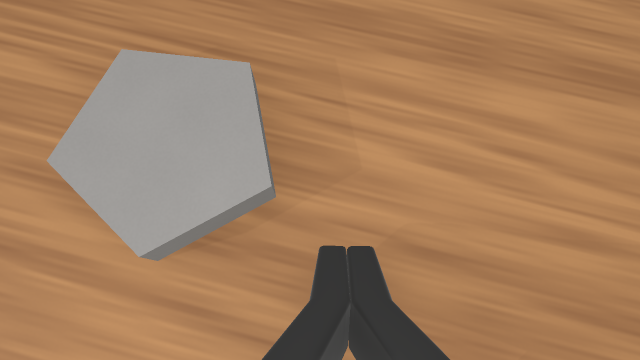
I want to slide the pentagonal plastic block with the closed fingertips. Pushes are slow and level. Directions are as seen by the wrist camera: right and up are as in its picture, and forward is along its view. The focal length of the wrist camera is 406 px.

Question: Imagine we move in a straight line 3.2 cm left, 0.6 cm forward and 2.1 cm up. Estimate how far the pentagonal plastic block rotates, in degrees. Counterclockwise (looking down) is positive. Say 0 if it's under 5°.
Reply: 0

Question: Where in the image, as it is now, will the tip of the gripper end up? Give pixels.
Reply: (226, 190)

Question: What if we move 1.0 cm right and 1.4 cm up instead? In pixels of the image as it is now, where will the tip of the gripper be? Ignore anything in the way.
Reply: (384, 218)

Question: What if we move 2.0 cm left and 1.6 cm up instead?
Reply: (268, 211)
